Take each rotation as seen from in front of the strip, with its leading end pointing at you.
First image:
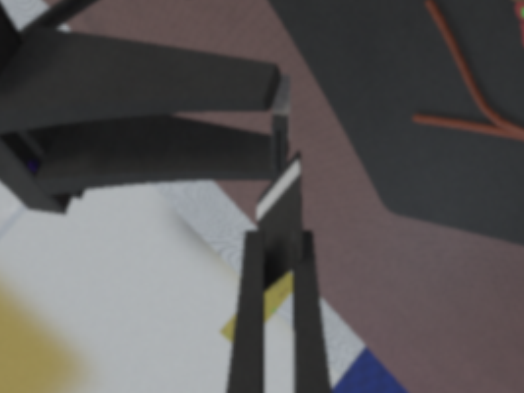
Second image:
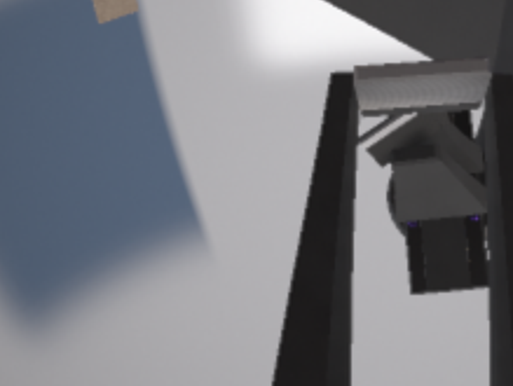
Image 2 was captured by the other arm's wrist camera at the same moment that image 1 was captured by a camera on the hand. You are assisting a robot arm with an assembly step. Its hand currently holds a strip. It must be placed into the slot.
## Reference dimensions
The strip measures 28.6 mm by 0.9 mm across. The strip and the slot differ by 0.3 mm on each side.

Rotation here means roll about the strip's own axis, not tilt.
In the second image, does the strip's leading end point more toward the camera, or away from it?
toward

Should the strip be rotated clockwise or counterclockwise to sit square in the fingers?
clockwise

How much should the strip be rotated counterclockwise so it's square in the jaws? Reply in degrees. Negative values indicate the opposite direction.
-29

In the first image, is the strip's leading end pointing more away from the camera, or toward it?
away
